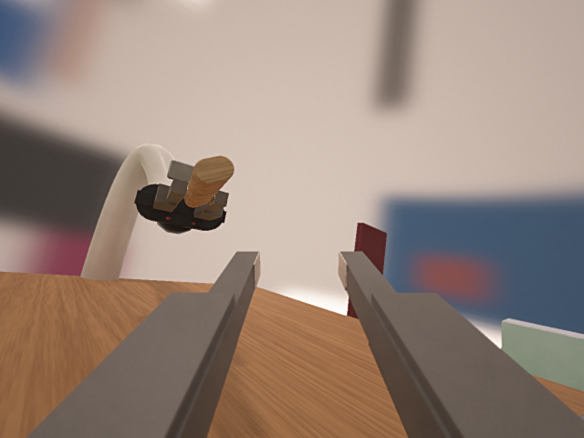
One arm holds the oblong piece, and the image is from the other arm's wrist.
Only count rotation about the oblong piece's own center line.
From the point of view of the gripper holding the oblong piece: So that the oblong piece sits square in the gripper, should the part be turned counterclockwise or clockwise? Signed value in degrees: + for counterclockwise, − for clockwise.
31

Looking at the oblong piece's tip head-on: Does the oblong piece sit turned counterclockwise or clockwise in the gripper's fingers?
Counterclockwise

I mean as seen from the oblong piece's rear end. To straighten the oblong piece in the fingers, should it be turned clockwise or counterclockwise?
Counterclockwise

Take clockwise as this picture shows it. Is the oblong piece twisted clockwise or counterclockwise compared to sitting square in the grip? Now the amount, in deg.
Counterclockwise, 31°
